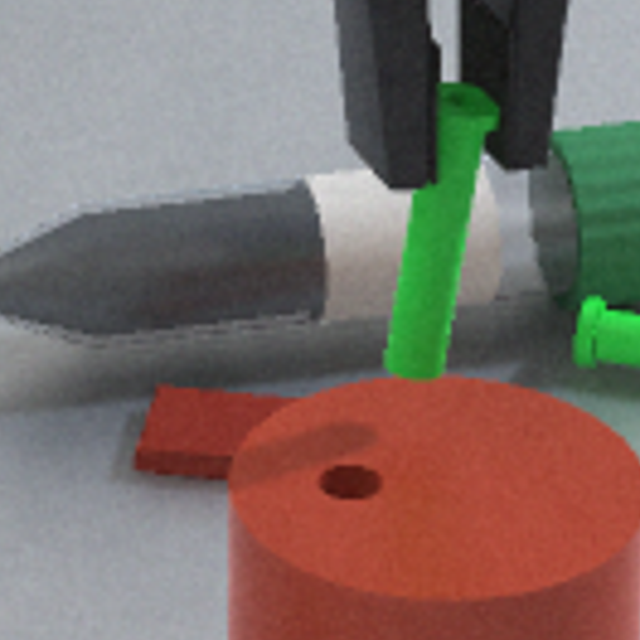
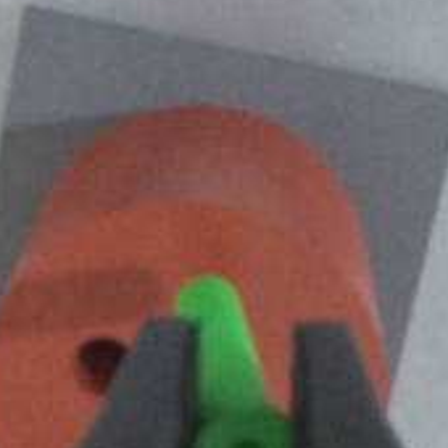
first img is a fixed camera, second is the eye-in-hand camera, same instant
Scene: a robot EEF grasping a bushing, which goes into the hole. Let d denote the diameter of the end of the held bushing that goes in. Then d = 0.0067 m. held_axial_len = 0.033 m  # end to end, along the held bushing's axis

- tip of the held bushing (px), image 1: (413, 366)
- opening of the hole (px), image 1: (350, 482)
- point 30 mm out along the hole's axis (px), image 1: (355, 246)
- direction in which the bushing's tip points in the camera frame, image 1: [-0.12, 0.89, 0.44]
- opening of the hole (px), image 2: (103, 367)
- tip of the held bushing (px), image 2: (207, 306)
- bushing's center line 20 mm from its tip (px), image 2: (228, 389)
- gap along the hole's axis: 6.7 mm
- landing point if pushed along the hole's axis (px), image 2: (209, 282)
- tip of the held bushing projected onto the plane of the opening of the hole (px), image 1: (412, 417)

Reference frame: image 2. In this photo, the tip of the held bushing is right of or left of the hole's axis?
right

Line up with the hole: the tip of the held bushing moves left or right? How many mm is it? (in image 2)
10.0 mm left

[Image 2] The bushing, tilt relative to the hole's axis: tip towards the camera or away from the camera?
away

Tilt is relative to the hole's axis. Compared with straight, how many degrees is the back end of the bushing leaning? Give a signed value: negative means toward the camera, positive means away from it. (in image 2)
-2°

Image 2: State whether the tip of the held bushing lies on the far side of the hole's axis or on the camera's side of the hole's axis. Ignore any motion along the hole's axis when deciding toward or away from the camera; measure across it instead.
camera's side
